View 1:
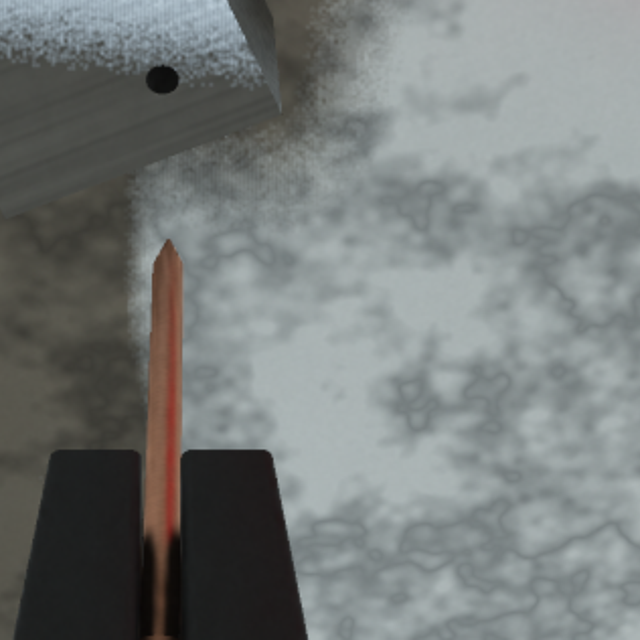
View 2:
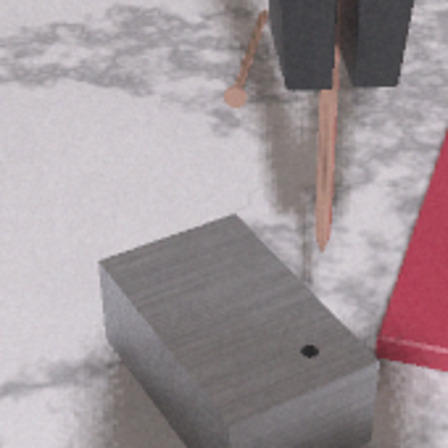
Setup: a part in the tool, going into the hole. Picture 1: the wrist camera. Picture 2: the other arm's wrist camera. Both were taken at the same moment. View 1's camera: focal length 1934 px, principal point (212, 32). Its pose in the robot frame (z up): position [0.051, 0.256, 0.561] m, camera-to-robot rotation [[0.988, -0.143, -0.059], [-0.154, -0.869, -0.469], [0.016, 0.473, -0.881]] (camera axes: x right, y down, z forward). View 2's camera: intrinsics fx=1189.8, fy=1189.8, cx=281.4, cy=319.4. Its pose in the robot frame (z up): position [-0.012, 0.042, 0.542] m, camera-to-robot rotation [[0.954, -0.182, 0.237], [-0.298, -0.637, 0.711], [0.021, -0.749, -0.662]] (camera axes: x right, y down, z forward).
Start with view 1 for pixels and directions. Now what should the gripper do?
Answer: Move the part 0.6 mm to the left and 2.2 mm toward the viewer. Then slide it straight in.
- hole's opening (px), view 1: (162, 79)
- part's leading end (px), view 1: (168, 240)
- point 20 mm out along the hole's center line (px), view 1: (160, 204)
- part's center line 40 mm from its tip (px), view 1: (160, 613)
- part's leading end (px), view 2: (321, 252)
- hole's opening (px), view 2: (309, 351)
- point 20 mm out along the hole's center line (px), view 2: (314, 253)
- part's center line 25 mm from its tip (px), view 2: (328, 104)
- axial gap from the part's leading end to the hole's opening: 21.8 mm
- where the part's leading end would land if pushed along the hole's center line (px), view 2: (315, 360)
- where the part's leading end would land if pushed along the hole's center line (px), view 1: (169, 101)
